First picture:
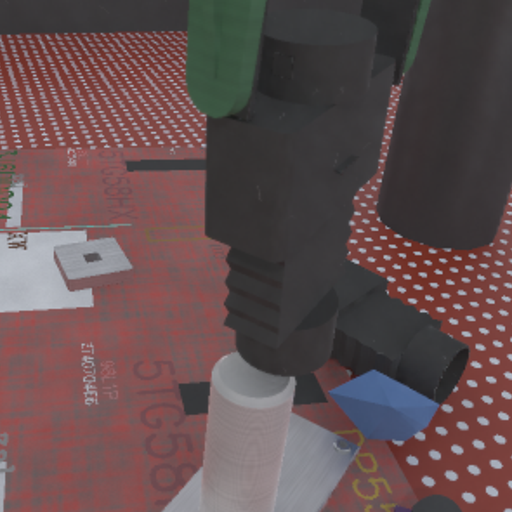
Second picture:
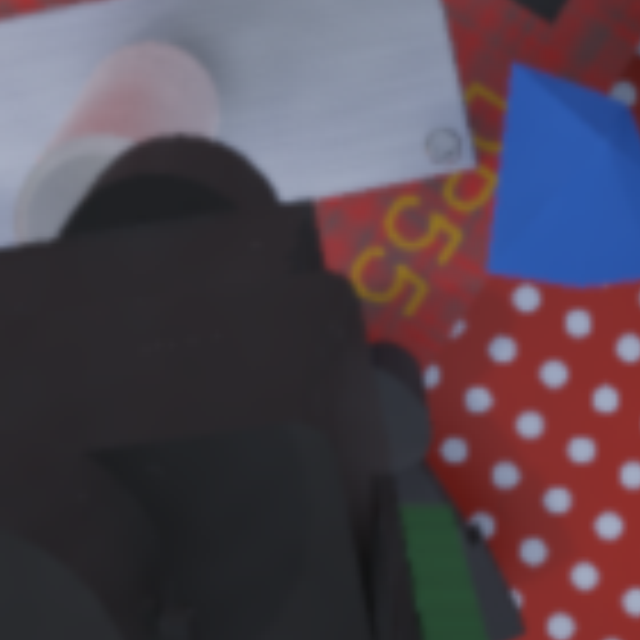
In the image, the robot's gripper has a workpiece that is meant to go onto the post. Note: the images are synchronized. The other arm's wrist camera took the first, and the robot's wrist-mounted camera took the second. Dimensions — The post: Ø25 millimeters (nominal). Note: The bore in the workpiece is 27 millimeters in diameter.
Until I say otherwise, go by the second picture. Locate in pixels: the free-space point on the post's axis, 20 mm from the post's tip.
(74, 282)
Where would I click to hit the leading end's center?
(184, 239)
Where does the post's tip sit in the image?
(99, 227)
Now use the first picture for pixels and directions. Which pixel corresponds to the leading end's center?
(283, 342)
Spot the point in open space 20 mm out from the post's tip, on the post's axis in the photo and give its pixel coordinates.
(261, 318)
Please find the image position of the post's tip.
(254, 372)
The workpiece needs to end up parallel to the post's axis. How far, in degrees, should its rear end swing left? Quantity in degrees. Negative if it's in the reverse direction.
-2
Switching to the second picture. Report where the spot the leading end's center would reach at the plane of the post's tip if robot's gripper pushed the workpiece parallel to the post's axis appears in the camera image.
(187, 227)
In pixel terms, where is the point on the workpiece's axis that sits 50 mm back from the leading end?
(99, 412)
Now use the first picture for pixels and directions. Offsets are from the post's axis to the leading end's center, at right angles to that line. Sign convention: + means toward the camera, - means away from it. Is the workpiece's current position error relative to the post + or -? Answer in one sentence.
The error is -.
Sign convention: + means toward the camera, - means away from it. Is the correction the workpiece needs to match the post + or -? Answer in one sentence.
The correction is +.
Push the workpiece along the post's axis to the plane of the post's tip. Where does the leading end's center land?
(281, 355)
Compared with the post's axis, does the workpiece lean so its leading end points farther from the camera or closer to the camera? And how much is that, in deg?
Farther, 4°
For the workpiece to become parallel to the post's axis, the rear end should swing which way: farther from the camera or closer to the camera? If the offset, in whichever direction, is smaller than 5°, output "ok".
ok
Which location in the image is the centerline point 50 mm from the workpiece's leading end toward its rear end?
(297, 200)
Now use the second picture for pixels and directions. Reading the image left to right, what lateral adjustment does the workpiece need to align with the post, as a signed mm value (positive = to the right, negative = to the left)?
-11.7 mm
